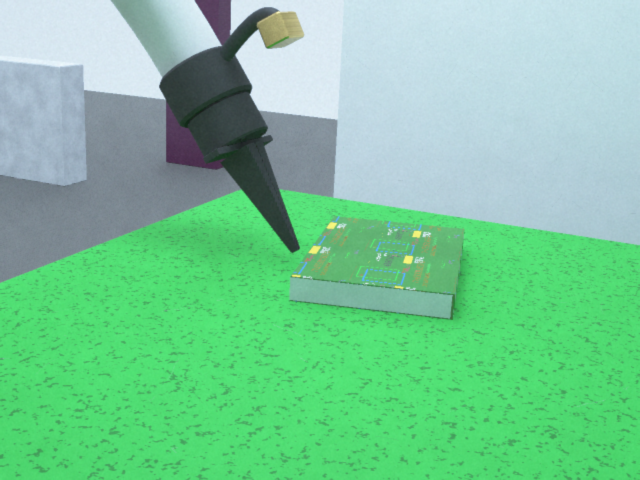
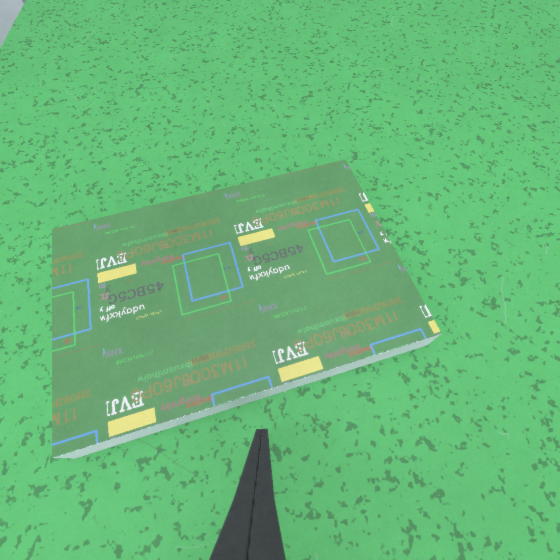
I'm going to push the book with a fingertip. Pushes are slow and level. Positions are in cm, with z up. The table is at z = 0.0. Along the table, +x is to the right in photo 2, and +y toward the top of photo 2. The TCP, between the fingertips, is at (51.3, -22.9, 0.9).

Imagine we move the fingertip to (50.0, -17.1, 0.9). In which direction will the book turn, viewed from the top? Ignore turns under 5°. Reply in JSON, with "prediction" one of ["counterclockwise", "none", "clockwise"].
{"prediction": "none"}

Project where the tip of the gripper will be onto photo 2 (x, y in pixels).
(242, 321)

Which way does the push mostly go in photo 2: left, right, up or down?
up

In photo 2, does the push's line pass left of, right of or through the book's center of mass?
Through it
